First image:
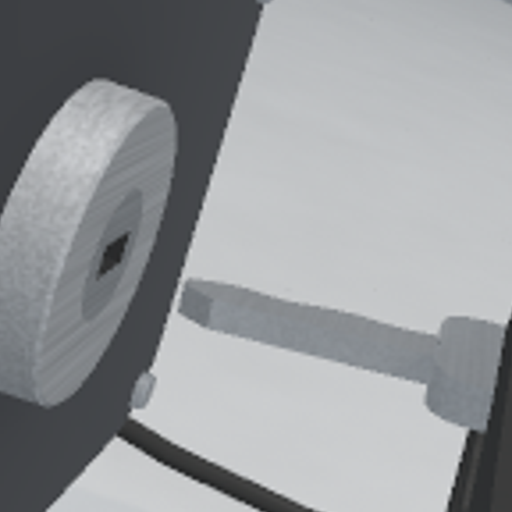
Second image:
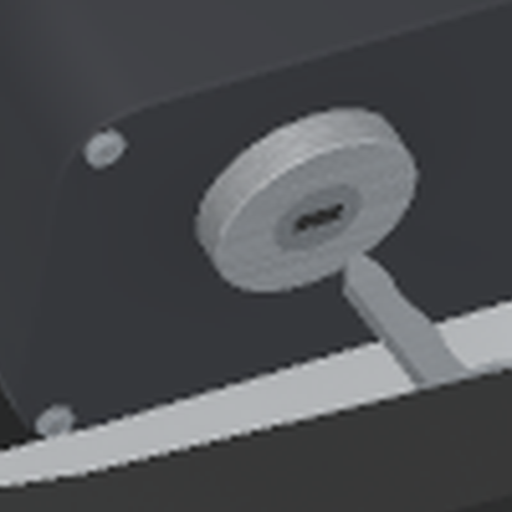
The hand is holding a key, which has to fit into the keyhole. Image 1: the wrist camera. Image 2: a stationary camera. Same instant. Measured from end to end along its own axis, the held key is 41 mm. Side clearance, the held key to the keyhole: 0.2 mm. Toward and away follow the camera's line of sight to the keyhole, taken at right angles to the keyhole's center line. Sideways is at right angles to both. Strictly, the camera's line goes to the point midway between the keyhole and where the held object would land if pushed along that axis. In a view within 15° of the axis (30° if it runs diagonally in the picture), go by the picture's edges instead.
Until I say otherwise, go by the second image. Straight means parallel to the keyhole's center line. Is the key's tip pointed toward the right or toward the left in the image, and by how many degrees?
Toward the left, 5°

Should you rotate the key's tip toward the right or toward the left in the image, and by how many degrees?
Toward the right, 5°

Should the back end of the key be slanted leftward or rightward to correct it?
It should be slanted leftward.

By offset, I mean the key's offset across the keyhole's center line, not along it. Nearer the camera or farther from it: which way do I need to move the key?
Nearer the camera.

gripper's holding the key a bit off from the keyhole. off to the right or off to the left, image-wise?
to the right

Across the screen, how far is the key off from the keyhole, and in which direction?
0.8 mm to the right

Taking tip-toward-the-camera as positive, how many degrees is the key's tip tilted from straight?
-2 degrees

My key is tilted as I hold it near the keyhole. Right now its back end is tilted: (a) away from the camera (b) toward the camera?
b
